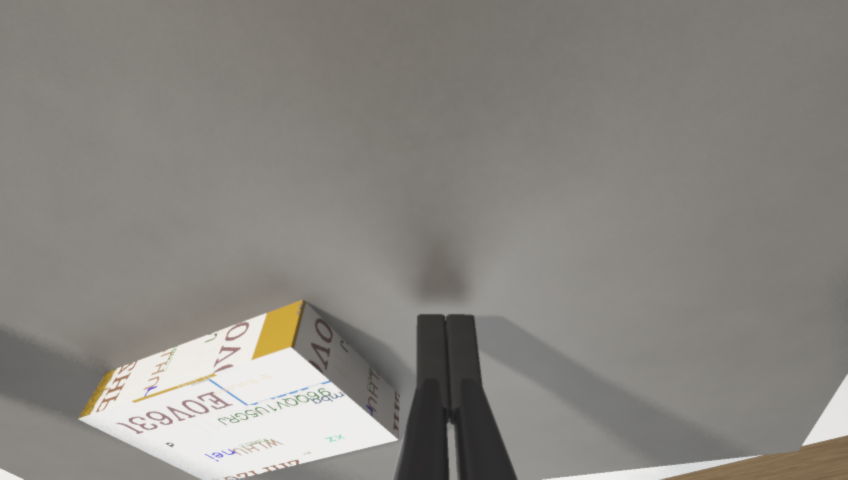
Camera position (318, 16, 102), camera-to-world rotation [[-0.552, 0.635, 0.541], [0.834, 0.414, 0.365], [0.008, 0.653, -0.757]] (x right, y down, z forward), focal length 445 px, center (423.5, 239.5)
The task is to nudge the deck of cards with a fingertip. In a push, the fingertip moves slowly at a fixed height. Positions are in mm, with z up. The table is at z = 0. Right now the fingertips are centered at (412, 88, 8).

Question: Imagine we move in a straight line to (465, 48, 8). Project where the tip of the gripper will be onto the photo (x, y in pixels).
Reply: (274, 362)

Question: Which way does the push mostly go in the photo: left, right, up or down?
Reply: left

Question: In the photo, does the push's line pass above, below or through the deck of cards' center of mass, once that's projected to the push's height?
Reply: Above it

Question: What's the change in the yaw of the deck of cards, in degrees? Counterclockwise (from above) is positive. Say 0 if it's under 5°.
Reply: 15

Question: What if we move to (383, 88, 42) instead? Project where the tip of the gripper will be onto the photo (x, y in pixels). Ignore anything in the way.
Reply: (521, 370)
